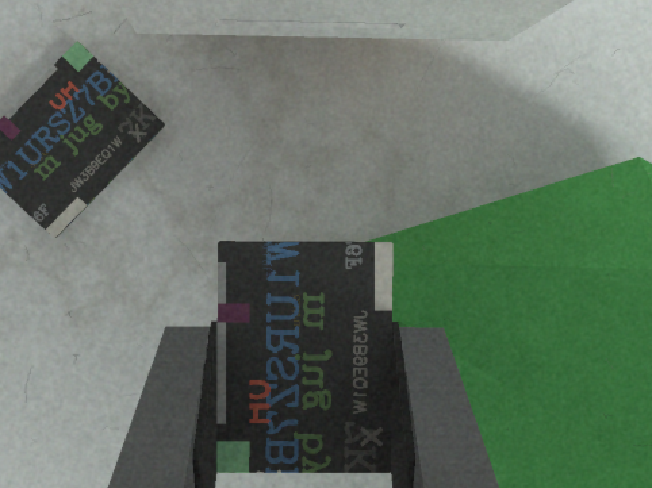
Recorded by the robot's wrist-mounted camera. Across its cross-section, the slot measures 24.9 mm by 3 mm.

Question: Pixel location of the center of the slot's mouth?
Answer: (310, 24)
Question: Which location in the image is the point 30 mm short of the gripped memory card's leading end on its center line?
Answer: (304, 457)
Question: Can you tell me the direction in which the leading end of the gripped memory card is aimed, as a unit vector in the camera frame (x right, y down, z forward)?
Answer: [0.01, -1.00, -0.03]
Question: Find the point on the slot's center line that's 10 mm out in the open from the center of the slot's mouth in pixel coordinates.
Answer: (309, 97)
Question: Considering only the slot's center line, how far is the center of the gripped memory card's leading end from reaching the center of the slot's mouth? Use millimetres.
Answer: 30.0 mm
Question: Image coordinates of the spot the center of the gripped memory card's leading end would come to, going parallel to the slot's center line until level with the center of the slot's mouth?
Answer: (306, 23)
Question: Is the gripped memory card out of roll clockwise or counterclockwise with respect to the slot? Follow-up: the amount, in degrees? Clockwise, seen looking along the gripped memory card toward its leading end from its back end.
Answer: counterclockwise, 4 degrees
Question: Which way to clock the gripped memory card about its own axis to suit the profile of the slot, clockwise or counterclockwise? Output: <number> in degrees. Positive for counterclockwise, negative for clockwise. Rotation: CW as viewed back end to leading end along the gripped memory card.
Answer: -4
